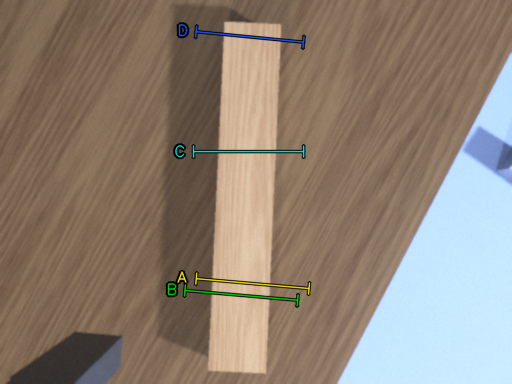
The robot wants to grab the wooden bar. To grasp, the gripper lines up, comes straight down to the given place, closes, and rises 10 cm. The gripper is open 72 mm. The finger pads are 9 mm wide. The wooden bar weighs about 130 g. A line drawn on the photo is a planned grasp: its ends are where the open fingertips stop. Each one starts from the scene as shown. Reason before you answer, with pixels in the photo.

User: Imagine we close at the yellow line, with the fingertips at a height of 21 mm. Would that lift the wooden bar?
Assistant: Open fingertips: (196, 278) and (309, 288)
Way in: clear.
The fingers overlap it by 7 mm from their tips.
Width at the pads: 36 mm
Once gripped, the pads press on it about 5° from head-on.
Weight: about 130 g
Center of mass: (245, 196), 55 mm horizontally from the middle of where it's gripped
The pads can hold that.
Answer: Yes.

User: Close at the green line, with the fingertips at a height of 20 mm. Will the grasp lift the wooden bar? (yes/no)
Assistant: Open fingertips: (184, 290) and (297, 300)
Way in: clear.
The fingers overlap it by 7 mm from their tips.
Width at the pads: 35 mm
Once gripped, the pads press on it head-on.
Weight: about 130 g
Center of mass: (245, 196), 63 mm horizontally from the middle of where it's gripped
The pads can hold that.
Answer: yes
